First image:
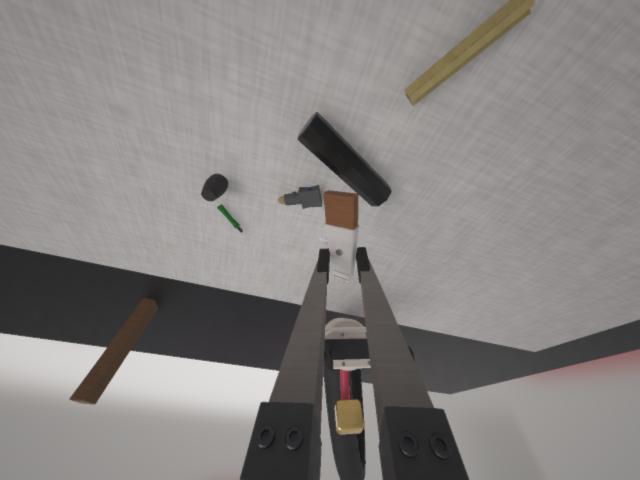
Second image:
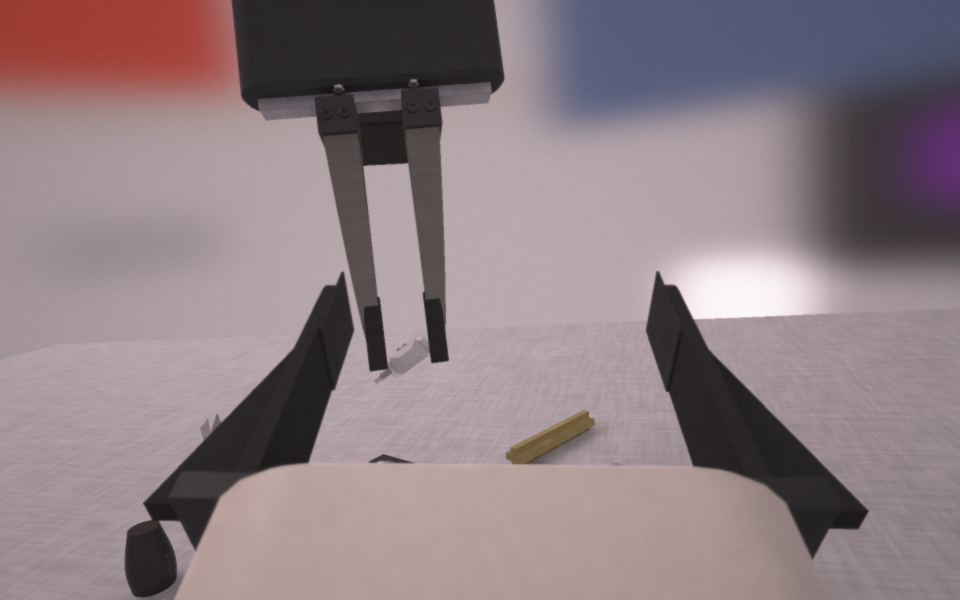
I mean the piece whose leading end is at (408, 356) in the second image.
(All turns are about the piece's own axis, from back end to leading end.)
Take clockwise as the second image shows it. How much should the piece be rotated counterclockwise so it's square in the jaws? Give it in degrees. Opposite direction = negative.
-30
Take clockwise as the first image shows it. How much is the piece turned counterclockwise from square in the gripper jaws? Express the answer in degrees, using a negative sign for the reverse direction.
-30
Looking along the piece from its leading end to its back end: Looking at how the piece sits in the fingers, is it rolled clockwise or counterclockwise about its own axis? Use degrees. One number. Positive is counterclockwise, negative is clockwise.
30
